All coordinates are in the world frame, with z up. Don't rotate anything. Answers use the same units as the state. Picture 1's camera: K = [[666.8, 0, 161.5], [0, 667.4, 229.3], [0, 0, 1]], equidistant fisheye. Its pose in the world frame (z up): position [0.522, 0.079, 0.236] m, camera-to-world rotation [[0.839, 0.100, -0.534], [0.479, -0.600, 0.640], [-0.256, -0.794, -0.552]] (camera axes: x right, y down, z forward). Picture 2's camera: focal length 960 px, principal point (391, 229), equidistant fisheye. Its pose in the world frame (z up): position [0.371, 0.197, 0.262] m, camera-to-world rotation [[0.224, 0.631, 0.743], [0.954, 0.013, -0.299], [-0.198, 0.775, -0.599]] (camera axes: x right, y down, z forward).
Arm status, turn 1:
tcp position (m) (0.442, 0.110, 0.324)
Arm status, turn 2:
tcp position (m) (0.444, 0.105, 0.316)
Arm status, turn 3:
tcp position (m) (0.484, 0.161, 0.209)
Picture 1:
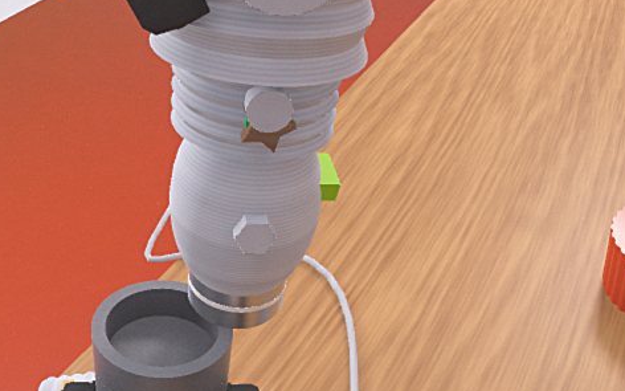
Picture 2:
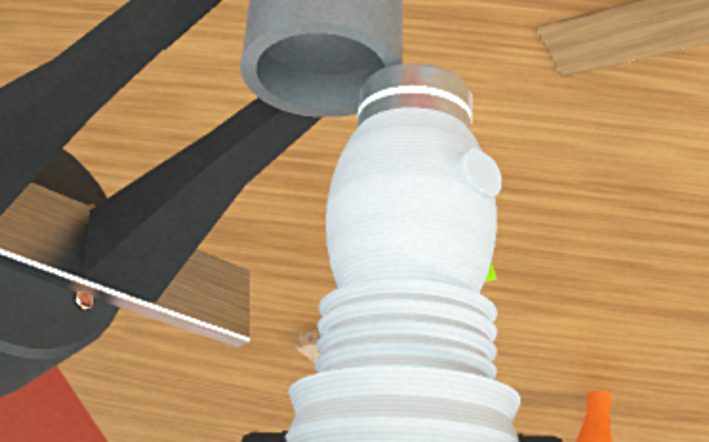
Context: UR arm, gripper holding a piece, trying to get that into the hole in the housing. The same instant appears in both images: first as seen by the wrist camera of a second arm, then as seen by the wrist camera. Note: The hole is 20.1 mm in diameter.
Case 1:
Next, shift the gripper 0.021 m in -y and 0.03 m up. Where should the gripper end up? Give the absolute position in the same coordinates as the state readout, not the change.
(0.484, 0.140, 0.239)
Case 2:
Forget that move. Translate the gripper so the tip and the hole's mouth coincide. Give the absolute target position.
(0.476, 0.148, 0.212)
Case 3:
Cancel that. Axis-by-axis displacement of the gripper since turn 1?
(0.042, 0.051, -0.115)
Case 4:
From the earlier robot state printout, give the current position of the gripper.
(0.484, 0.161, 0.209)
